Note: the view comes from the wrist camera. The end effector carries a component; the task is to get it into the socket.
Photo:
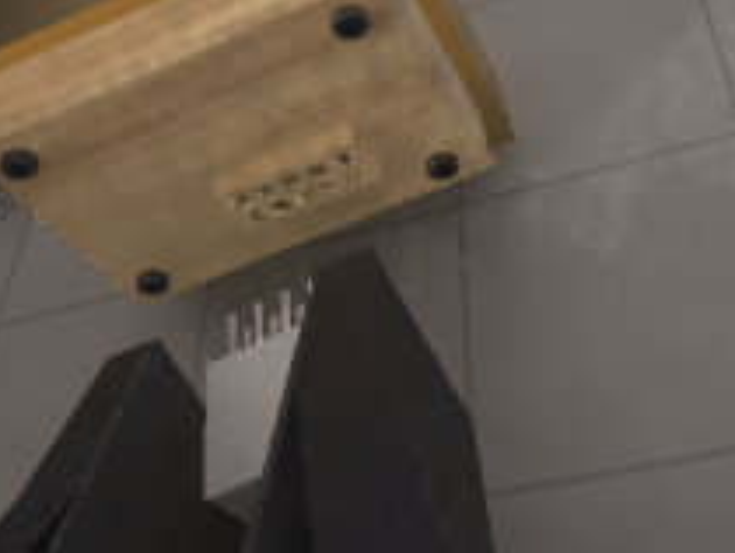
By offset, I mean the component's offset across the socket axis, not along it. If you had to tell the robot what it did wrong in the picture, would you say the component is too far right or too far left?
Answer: I'd say it's too far left.

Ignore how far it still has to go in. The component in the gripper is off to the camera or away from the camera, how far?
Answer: Away from the camera, 4.6 mm.
